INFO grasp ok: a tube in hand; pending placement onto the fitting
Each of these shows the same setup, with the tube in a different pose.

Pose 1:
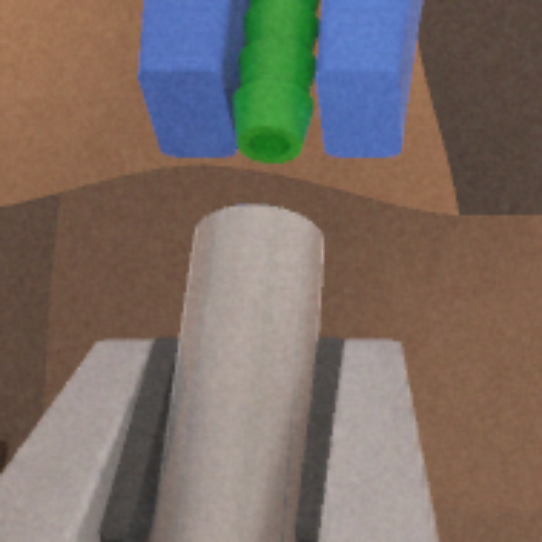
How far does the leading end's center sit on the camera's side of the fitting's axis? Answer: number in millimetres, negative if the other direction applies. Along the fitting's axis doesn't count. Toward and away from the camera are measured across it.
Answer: 0.0
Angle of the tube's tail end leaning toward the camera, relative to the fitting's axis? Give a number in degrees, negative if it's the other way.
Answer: 0
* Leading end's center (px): (260, 237)
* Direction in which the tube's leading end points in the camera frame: [0.00, -0.78, 0.62]

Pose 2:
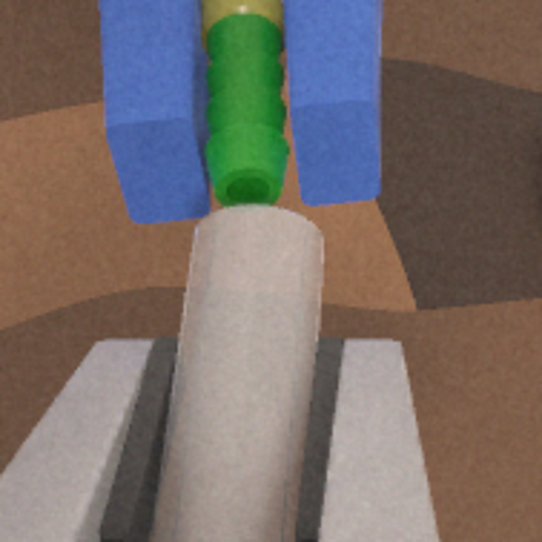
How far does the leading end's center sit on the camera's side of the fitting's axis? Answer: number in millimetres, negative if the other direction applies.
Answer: -1.1
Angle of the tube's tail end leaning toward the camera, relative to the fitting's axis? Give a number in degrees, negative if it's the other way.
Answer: -8
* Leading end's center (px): (260, 237)
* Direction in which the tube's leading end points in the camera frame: [0.00, -0.78, 0.62]

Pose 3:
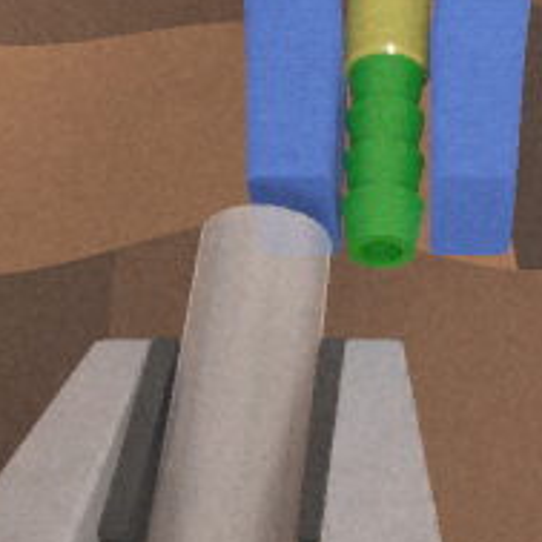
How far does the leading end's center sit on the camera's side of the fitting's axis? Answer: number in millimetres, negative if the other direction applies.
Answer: +2.3
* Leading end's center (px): (267, 237)
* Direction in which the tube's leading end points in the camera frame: [0.04, -0.78, 0.62]
